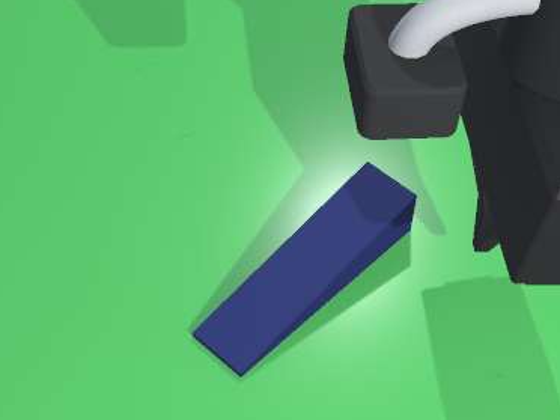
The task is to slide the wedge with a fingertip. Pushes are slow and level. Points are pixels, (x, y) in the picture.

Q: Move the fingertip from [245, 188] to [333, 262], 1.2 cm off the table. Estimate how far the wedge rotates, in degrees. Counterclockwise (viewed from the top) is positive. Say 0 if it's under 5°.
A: 27
